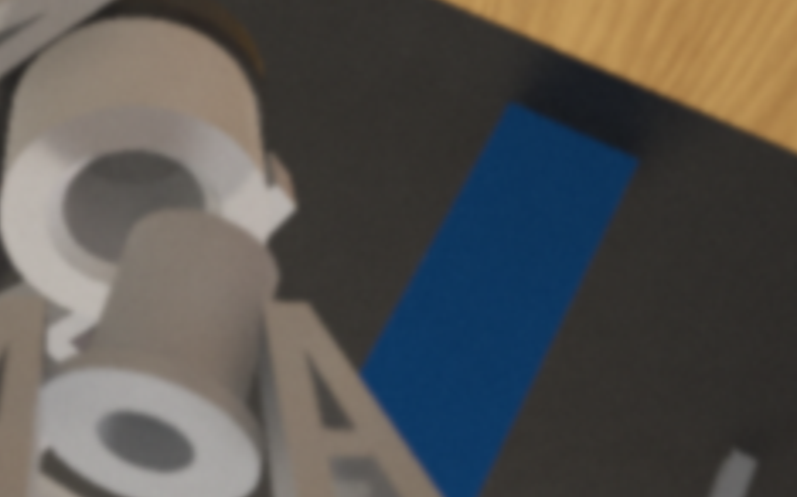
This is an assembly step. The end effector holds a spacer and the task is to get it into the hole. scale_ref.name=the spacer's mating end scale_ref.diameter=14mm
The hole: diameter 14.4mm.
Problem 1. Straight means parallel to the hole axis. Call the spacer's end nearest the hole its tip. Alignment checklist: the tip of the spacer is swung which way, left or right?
right
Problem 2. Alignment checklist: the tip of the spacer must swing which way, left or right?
left
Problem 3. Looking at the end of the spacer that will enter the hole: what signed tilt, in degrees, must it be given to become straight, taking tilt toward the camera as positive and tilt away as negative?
-12°
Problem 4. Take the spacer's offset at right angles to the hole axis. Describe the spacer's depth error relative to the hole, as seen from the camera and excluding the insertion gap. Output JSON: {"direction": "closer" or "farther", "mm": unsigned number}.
{"direction": "closer", "mm": 2}
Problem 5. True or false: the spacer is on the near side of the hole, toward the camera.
True
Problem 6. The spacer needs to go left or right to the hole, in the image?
Left
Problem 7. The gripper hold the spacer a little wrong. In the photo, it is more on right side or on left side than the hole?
Right side
